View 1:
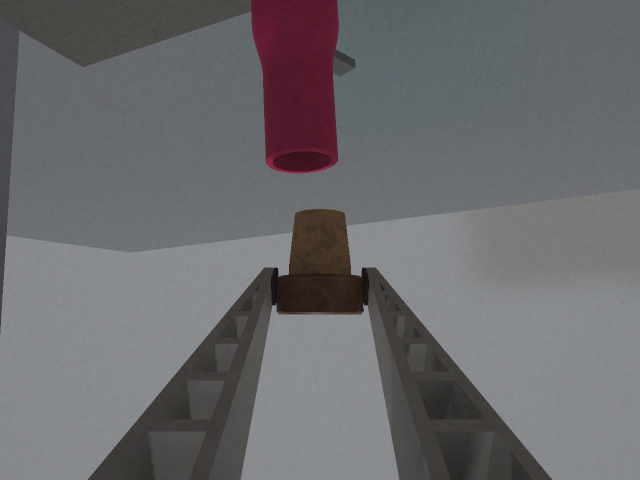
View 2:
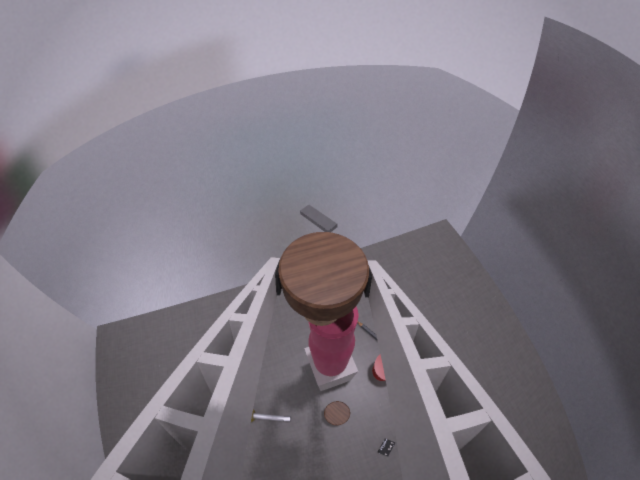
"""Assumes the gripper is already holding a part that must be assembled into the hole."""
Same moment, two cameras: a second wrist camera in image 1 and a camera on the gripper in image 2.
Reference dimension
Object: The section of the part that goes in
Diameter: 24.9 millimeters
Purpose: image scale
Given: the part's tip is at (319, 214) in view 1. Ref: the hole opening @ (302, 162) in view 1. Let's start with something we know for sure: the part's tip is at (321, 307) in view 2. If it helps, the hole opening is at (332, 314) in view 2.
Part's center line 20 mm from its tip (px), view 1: (319, 262)
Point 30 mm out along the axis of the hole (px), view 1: (305, 229)
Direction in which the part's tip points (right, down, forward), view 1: [0.00, -0.99, 0.16]
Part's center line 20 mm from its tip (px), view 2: (322, 289)
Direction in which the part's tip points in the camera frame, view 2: [-0.02, 0.62, 0.78]
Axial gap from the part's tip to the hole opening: 25.0 mm
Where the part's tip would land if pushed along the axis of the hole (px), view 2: (322, 322)
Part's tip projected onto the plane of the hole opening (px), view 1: (316, 156)
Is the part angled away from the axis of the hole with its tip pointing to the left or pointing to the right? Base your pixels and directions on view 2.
Left
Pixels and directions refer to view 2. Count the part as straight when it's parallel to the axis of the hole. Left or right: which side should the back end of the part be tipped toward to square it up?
Left
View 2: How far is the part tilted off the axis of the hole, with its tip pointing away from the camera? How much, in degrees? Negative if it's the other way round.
0
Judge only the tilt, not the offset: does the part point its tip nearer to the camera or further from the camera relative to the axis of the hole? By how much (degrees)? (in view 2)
0 degrees
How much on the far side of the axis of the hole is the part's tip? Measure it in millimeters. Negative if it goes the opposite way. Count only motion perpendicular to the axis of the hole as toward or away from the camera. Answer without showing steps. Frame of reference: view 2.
-5.5
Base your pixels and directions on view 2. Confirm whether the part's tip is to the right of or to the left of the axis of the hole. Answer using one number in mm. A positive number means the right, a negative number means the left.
-6.5
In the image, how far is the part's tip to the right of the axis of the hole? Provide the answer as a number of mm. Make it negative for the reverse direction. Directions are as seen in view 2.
-6.5
